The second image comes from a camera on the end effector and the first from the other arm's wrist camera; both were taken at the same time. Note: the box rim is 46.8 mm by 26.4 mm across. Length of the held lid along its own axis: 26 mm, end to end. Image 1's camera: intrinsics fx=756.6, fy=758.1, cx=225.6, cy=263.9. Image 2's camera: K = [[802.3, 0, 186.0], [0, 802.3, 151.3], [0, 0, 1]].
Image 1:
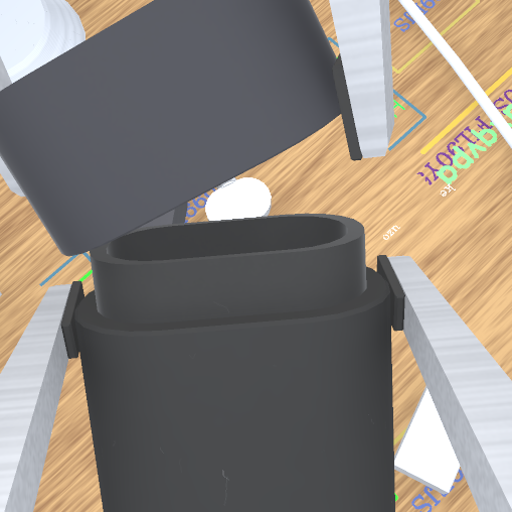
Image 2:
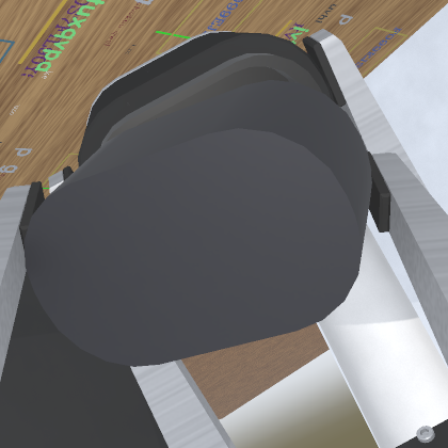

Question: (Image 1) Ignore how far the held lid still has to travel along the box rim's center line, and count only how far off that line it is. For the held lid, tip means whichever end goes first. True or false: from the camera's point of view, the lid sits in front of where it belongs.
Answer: True

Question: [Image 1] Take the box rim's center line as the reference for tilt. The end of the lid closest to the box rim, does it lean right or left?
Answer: It leans right.

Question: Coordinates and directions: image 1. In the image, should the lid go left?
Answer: No

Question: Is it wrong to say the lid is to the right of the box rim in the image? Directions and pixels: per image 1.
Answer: Yes

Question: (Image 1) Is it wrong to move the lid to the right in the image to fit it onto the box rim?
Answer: No
